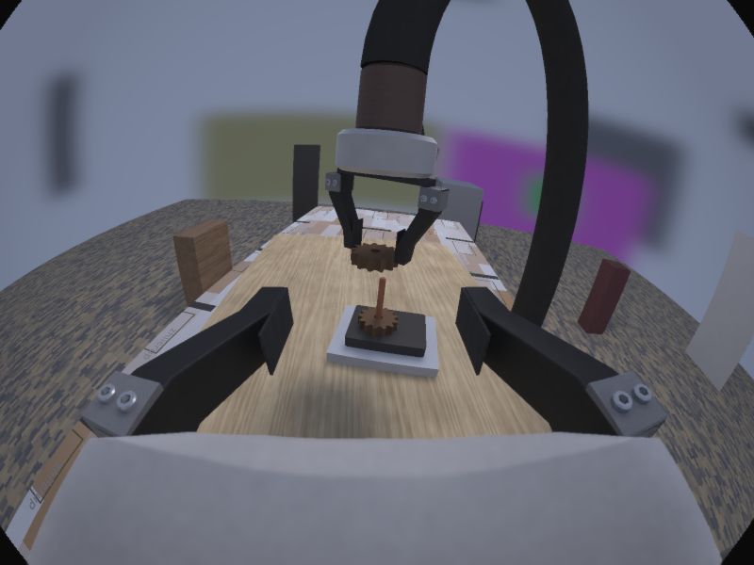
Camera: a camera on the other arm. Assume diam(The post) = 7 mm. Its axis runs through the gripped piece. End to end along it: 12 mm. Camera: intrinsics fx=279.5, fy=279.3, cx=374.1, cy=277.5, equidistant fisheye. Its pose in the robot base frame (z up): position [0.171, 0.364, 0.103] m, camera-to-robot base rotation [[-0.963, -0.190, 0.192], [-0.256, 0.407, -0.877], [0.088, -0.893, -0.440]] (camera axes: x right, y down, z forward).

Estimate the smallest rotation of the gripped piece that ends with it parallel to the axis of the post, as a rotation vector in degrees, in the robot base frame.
[0, -1, 0]

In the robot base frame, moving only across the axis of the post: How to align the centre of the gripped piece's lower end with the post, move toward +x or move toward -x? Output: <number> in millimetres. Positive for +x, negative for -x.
-6.0

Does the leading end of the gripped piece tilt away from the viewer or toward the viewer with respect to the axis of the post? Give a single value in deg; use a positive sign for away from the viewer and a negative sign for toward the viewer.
0

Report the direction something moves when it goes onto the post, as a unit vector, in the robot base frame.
[0.00, 0.00, -1.00]

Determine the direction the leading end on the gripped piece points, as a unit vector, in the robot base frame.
[-0.01, 0.00, -1.00]

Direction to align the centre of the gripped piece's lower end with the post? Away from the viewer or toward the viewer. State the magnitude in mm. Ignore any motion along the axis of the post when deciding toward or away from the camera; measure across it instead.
Can't tell exactly from this view: probably between 16.0 mm away and 27.0 mm away. I'd look again from closer, or from another side.
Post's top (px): (382, 277)
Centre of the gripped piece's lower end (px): (374, 262)
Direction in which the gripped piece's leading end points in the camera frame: [-0.08, 0.90, 0.44]
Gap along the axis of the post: 24.1 mm
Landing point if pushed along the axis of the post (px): (372, 285)
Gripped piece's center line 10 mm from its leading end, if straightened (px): (375, 252)
